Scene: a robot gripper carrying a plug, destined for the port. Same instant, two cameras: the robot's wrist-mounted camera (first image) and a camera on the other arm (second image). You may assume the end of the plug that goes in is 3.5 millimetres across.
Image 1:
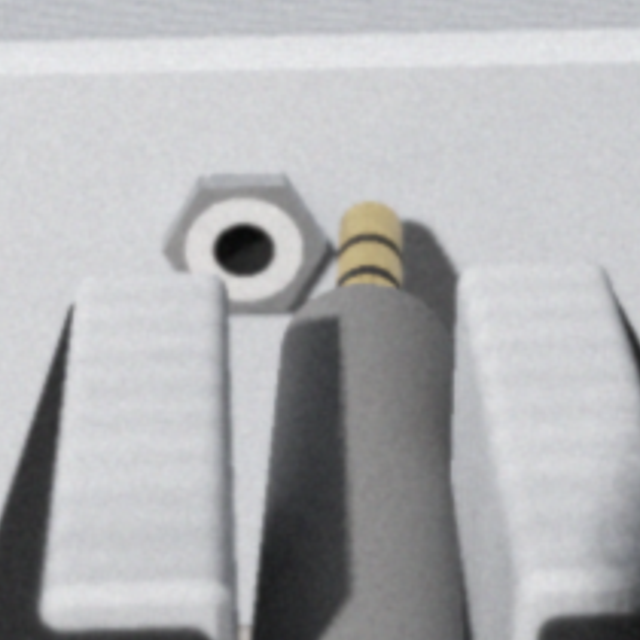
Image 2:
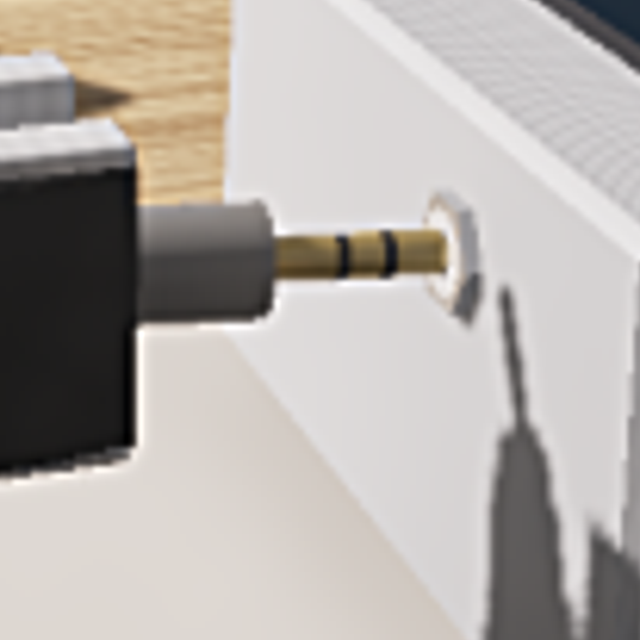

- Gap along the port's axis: 2.7 mm

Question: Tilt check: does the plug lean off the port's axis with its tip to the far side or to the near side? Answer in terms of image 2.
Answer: Near side

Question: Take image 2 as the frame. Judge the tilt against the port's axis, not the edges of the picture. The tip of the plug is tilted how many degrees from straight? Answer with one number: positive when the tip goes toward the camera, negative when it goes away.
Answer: +4°
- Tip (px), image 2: (444, 251)
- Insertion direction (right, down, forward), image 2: [0.93, 0.00, 0.38]
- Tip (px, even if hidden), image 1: (370, 224)
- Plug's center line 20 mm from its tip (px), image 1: (363, 426)

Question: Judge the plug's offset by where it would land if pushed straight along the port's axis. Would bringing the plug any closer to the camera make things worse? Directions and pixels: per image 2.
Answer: Yes

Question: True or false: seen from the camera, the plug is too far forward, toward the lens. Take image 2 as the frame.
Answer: True
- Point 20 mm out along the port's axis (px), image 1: (245, 452)
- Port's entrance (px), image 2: (441, 252)
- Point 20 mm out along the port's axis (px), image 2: (192, 275)
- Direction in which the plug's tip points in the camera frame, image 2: [0.95, 0.02, 0.31]
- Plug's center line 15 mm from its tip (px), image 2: (249, 260)
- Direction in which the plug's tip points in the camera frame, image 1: [0.05, -0.46, 0.89]
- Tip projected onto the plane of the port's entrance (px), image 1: (368, 201)
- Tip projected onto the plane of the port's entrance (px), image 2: (478, 248)
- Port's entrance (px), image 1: (244, 250)

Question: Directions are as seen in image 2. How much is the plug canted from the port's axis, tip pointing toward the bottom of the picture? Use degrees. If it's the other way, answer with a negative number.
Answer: 2

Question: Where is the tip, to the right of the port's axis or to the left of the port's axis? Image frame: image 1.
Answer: Right

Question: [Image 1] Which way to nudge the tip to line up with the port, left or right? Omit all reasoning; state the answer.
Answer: Left
